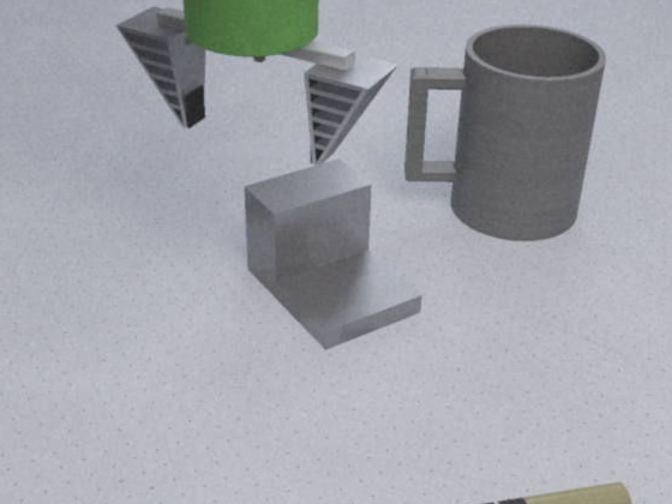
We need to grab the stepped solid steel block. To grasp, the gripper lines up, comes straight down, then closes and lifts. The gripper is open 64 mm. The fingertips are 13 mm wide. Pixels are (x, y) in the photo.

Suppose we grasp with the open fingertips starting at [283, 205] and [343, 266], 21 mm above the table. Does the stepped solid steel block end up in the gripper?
Yes.
